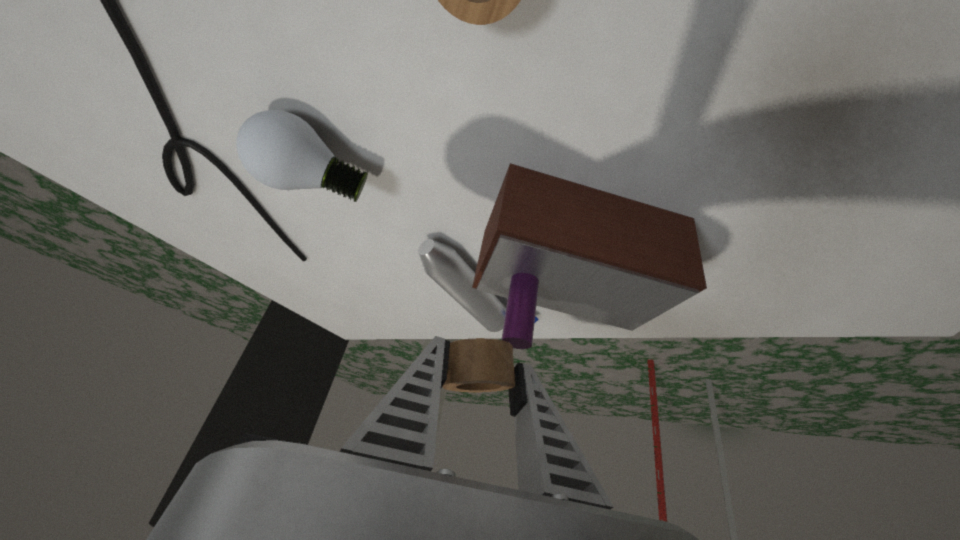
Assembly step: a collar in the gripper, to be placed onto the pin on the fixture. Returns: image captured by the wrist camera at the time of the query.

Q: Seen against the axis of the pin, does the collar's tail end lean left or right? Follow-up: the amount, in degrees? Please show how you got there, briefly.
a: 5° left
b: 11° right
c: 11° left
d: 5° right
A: Leading end at (478, 347)
10 mm back along its center line: (478, 371)
If it were straight, that would be at (473, 370)
The difference has a component of 4.6 px right
At about 2.38 px/mm, that's 4.6 / 2.38 = 1.9 mm
Its tail end leans asin(1.9 / 10) = 11° that way, so its leading end points left
So: b
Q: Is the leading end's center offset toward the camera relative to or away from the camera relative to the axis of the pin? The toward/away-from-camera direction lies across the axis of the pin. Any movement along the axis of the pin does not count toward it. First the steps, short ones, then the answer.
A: Leading end at (478, 347), pin at (516, 343)
Gap along the axis ≈ 6.1 mm
Pushed straight on, it lands at (480, 334)
Its miss has a component of 2.6 px toward the camera
Scale that way ≈ 0.8 px/mm
Offset = 2.6 / 0.8 = 3.2 mm
So: Toward
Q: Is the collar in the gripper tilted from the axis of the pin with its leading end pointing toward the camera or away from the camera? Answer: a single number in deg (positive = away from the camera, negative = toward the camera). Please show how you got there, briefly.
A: Leading end at (478, 347)
10 mm back along its center line: (478, 371)
If it were straight, that would be at (473, 370)
The difference has a component of 0.5 px away from the camera
At about 0.65 px/mm, that's 0.5 / 0.65 = 0.8 mm
Its tail end leans asin(0.8 / 10) = 5° that way, so its leading end points toward the camera
So: -5
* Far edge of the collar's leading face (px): (478, 356)
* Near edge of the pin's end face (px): (518, 338)
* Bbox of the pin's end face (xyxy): [501, 337, 532, 349]
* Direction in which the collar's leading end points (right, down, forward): [-0.02, -0.89, 0.46]
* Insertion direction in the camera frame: [0.18, -0.84, 0.51]
